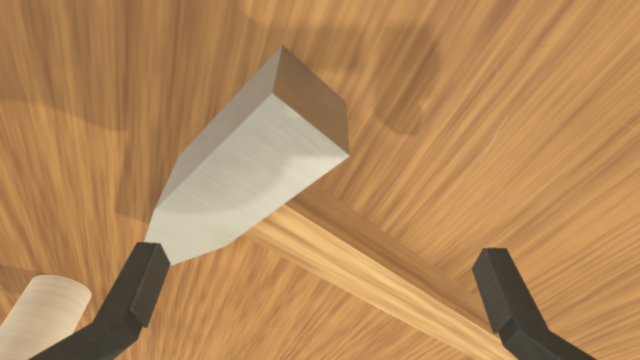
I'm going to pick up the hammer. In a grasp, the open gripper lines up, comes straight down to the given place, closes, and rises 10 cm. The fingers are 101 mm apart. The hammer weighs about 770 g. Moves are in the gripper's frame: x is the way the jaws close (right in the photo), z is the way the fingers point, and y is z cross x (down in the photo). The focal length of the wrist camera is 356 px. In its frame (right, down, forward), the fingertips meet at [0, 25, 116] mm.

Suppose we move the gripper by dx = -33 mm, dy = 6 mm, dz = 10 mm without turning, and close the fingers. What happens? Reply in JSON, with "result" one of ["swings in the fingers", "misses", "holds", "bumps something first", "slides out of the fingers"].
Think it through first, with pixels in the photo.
Open fingertips: [86, 238] and [369, 242]
Their height above the table: 39 mm
Way in: clear.
Between the pads: nothing. They close 8 mm short of it.
Answer: {"result": "misses"}

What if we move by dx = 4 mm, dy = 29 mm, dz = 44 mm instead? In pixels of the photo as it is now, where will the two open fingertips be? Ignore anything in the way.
[223, 210] and [438, 213]

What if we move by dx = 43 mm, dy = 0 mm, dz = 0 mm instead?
[298, 255] and [610, 260]
